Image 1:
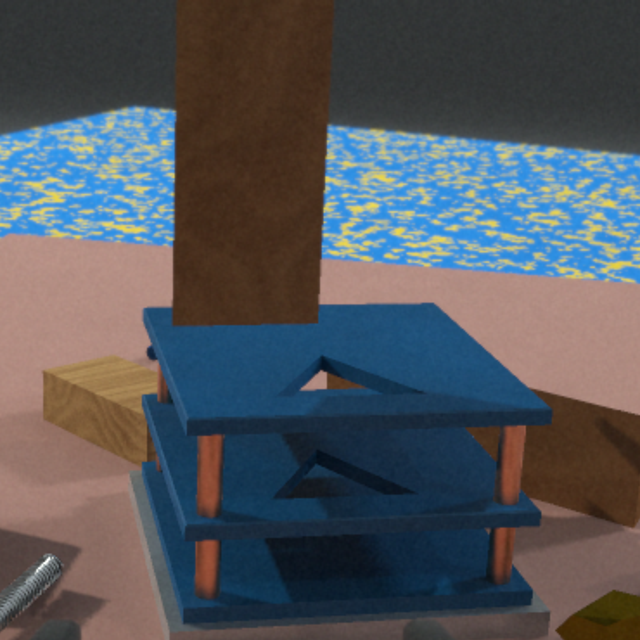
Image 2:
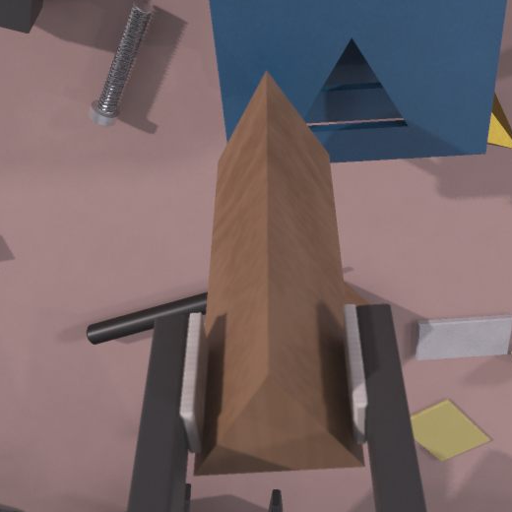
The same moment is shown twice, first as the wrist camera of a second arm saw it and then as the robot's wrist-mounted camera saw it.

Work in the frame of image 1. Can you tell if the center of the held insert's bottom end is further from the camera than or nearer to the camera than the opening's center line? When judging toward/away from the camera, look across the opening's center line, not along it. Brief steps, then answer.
Image 1: tip at (238,313), opening at (340,381)
Image 2: tip at (271,130), opening at (351,100)
Let g be the gap along the axis, d the offset away from image 1's camera, and s the offset to the right in image 1
s ≈ -20.7 mm
In image 1 it looks 12.1 mm out along the axis: 0.95 g + 0.31 d + 0.01 s = 12.1
In image 2 it looks 3.4 mm out along the axis: 0.51 g - 0.81 d + 0.31 s = 3.4
Solving: g = 14.0 mm, d = -3.3 mm
So: Nearer
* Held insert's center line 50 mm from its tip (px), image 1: (246,49)
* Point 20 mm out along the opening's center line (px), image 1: (346,283)
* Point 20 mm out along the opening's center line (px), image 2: (358,143)
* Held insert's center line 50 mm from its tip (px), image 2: (273,267)
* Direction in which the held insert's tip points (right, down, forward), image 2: [-0.03, -0.66, 0.75]
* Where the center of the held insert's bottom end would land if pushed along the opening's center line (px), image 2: (270,101)
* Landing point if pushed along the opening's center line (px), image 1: (236,381)

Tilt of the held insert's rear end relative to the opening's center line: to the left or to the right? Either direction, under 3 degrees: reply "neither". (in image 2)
neither
